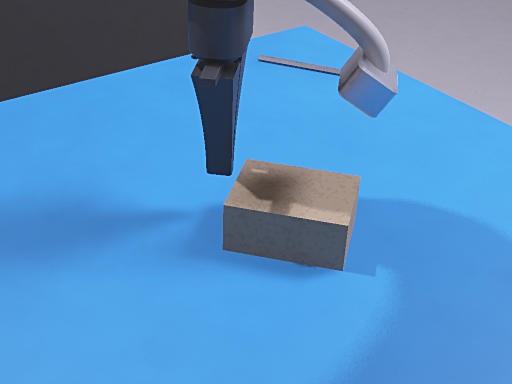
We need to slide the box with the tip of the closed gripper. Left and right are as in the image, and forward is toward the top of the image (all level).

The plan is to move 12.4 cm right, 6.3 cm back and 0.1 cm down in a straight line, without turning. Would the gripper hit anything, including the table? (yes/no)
yes
